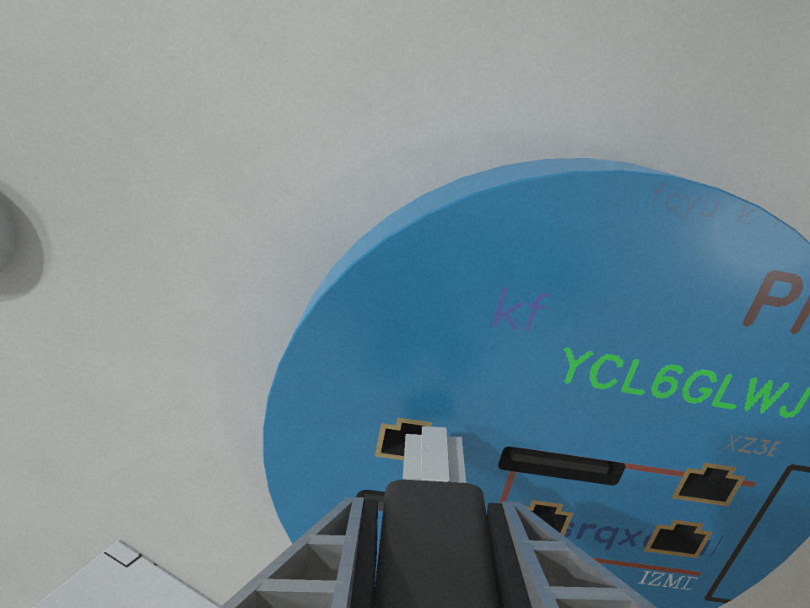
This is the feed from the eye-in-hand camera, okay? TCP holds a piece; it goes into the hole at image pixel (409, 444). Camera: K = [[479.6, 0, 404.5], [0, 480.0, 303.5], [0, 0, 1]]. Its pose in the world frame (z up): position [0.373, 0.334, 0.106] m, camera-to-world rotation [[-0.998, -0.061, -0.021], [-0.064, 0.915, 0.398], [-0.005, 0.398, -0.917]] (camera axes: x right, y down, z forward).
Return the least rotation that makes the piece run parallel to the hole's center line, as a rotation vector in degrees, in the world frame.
[1, -2, 0]
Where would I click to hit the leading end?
(432, 447)
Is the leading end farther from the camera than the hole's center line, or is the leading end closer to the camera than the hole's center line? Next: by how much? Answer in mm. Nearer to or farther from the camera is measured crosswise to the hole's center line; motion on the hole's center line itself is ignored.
Closer, 4.7 mm
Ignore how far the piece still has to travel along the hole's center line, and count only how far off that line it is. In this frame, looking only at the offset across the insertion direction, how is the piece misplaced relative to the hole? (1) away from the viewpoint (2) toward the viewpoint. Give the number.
2
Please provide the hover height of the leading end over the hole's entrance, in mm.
6.8 mm
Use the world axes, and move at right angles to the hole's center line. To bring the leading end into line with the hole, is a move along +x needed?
Yes
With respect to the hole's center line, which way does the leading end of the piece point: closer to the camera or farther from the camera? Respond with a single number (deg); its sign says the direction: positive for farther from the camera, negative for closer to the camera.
0
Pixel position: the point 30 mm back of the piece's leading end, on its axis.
(434, 580)
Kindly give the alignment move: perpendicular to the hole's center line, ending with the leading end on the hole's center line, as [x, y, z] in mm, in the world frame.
[4.6, 5.2, 0.0]
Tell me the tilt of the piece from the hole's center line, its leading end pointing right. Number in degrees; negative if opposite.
+2
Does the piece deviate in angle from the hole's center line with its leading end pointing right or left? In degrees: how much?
Right, 2°
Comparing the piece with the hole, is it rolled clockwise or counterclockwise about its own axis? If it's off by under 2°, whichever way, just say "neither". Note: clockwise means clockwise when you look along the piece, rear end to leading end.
Counterclockwise
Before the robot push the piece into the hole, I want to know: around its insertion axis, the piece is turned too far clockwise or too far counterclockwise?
Too far counterclockwise
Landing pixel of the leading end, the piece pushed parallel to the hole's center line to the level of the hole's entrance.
(431, 426)
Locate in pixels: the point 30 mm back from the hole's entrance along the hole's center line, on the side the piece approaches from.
(409, 561)
